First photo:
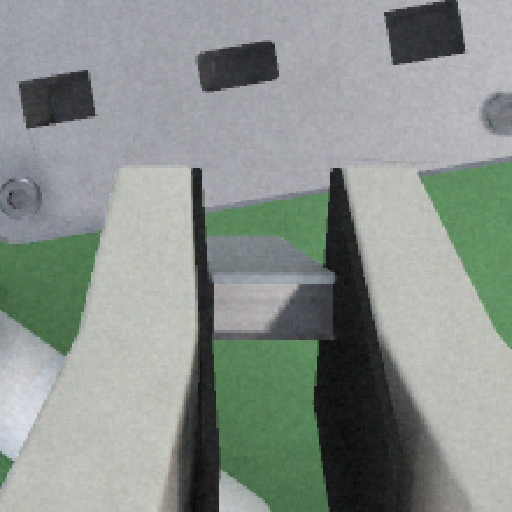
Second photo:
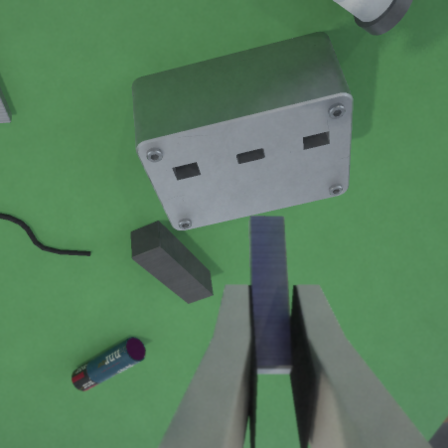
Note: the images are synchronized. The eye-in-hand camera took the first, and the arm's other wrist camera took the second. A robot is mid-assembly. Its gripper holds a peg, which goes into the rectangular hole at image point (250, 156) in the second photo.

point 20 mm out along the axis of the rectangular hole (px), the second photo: [261, 202]
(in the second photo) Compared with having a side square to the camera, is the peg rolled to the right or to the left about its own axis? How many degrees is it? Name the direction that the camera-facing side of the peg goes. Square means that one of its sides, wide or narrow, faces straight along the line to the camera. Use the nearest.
right, 5°
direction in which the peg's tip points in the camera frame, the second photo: [0.00, -0.88, 0.48]
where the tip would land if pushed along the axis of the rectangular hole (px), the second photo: [241, 109]
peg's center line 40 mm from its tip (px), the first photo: [272, 306]
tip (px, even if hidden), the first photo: [235, 260]
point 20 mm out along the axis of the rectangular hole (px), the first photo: [221, 59]
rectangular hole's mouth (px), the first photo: [237, 66]
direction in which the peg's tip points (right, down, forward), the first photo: [0.00, -0.03, 1.00]
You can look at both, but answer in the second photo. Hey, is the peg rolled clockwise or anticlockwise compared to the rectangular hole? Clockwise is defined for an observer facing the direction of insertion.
clockwise
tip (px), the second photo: [266, 219]
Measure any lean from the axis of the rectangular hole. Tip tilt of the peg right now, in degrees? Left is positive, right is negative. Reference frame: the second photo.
-8°
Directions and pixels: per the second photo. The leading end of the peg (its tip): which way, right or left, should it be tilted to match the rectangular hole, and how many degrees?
Left, 8°
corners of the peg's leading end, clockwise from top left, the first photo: [193, 242], [277, 242], [277, 277], [193, 277]
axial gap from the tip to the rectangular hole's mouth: 42 mm
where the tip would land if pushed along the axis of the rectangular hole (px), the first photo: [265, 230]
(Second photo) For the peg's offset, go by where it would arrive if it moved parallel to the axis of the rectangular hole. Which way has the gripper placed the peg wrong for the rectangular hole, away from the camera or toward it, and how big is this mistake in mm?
Toward the camera, 20 mm.
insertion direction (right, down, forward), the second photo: [-0.14, -0.86, 0.49]
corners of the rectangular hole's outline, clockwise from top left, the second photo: [235, 154], [263, 147], [265, 158], [238, 164]
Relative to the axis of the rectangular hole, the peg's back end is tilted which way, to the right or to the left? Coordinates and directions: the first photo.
right
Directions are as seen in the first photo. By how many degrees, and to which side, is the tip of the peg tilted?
8° to the left
